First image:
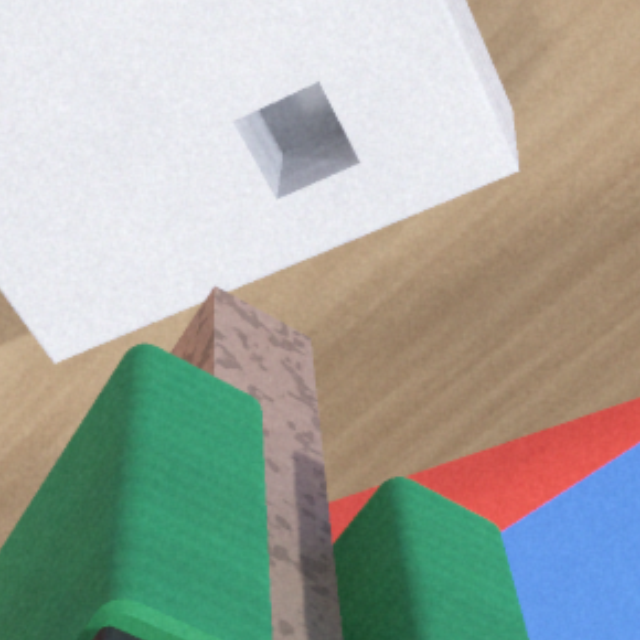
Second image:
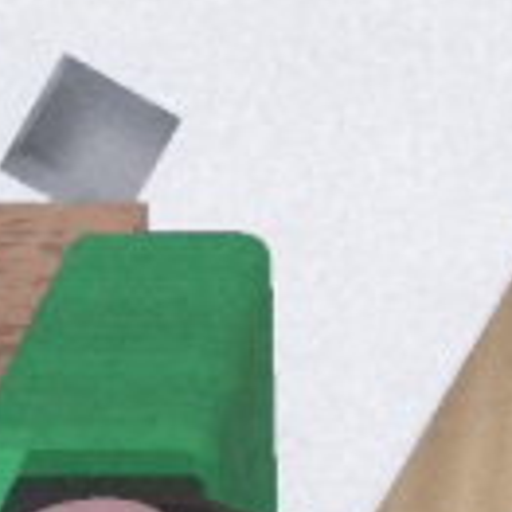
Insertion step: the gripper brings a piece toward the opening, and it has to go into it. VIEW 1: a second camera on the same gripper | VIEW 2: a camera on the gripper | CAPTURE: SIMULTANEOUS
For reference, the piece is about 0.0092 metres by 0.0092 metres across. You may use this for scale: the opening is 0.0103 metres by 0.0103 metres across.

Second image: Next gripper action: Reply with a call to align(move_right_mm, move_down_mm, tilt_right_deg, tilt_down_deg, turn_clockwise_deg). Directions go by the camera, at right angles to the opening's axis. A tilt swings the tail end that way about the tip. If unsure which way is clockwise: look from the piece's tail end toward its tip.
align(-4.4, -2.1, 2, -8, 30)
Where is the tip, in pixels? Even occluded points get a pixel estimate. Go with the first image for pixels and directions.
x=233, y=354
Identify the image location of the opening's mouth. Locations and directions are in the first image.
x=297, y=142
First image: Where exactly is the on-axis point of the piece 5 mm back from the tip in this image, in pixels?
x=234, y=385
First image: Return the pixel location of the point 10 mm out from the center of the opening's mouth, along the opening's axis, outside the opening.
x=291, y=188
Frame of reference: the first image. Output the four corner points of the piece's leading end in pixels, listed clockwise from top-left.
x=214, y=285, x=310, y=337, x=251, y=419, x=158, y=371
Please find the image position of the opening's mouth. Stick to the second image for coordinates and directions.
x=89, y=144
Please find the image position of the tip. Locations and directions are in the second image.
x=70, y=277
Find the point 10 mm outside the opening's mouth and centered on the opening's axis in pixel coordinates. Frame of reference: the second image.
x=72, y=161
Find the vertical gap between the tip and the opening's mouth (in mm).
45.4
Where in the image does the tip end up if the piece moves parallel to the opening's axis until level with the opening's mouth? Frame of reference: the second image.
x=148, y=171
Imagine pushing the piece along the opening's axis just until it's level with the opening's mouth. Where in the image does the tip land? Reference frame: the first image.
x=273, y=105
